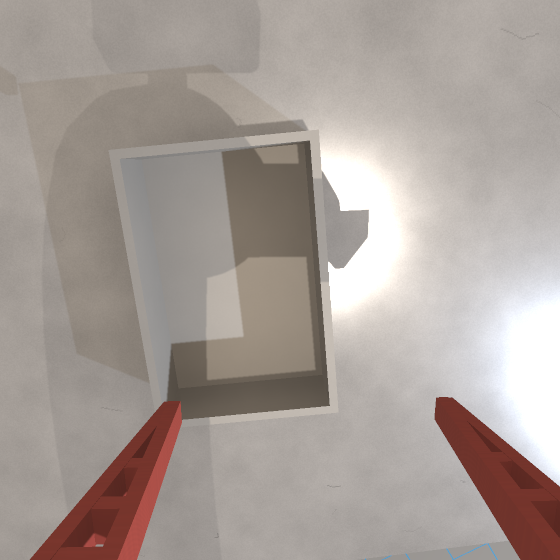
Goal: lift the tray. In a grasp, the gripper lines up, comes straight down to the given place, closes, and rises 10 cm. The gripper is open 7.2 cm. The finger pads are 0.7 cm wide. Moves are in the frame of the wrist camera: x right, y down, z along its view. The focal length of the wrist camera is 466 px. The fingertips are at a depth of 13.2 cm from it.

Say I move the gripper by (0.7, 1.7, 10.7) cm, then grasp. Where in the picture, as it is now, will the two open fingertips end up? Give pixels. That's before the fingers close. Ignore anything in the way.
(239, 386) and (380, 384)

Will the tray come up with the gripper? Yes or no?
Yes

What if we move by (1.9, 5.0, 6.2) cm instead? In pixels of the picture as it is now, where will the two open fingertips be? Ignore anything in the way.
(257, 489) and (430, 486)

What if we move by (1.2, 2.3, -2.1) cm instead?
(211, 532) and (511, 527)

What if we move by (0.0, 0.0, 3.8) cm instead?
(203, 382) and (400, 379)

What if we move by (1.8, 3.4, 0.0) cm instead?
(246, 532) and (500, 527)
